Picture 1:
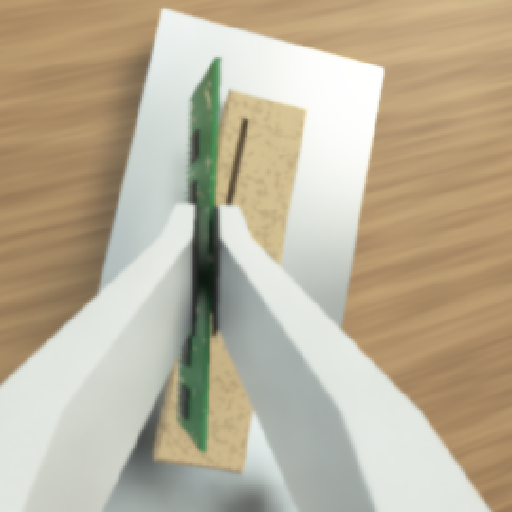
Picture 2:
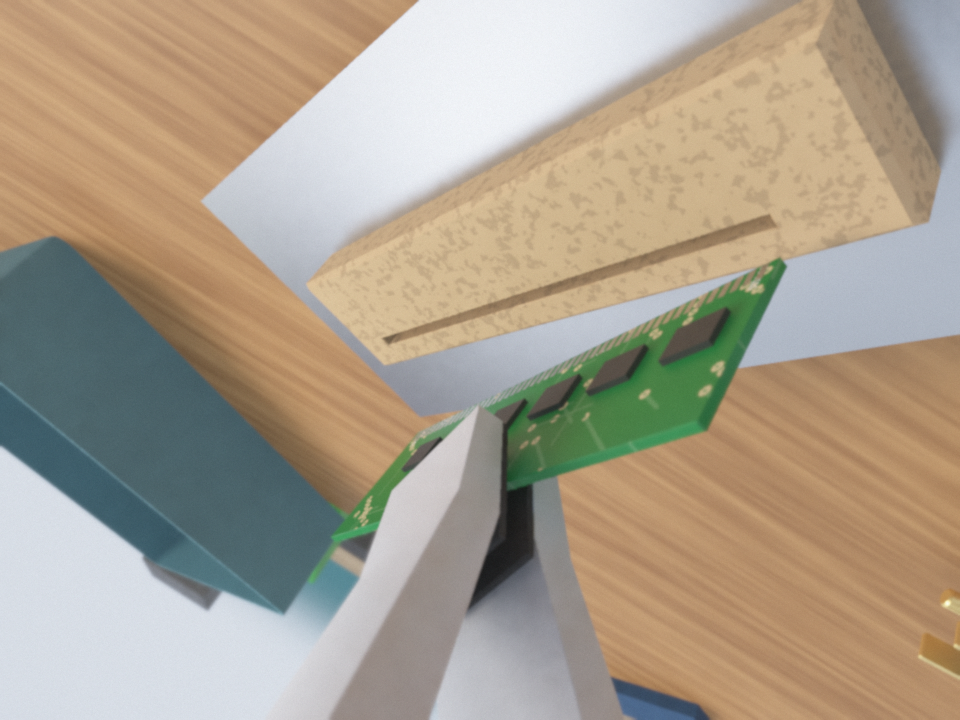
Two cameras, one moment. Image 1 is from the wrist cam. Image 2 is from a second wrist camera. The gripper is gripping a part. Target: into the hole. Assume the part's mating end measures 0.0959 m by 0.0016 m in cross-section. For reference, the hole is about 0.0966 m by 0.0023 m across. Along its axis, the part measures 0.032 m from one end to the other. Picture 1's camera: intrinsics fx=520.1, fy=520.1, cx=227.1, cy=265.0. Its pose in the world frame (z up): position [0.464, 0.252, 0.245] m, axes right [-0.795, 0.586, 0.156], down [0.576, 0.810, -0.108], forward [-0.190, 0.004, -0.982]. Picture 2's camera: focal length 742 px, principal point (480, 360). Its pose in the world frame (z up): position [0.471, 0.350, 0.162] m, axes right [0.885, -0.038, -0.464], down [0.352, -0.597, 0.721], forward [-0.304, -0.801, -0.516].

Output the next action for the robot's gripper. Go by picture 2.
Swing the part's back end 5° right and 6° away from the camera, pivoting on its leading end. Twist it 10° clockwise, as seen from its back end. Shift the part 10.7 mm left and 3.1 mm towards the camera. Then slide it straight in.

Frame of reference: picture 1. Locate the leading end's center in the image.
(185, 257)

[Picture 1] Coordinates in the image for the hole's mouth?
(217, 259)

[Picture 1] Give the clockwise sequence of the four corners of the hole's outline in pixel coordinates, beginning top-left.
(241, 123), (247, 125), (192, 406), (185, 405)

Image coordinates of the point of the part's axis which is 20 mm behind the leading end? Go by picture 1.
(200, 254)

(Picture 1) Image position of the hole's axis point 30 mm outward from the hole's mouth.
(233, 246)

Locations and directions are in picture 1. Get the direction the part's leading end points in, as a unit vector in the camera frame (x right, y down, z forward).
[-0.28, 0.03, 0.96]

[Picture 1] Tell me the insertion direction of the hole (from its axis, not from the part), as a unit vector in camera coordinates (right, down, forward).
[-0.16, 0.11, 0.98]

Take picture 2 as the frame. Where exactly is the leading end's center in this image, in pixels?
(551, 372)

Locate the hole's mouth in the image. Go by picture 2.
(525, 298)

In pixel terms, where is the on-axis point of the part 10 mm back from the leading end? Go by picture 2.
(524, 408)

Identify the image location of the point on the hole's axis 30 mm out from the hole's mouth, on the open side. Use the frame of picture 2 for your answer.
(445, 424)

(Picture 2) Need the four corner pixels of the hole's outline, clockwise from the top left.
(386, 337), (756, 219), (764, 231), (392, 344)

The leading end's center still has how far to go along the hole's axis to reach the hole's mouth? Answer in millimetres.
8.9 mm

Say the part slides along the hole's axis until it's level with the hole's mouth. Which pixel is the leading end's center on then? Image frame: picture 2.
(571, 336)

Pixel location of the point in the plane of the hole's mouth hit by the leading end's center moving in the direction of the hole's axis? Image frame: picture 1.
(183, 260)

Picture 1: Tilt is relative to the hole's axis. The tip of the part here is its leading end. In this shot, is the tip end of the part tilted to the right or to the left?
It's tilted to the left.
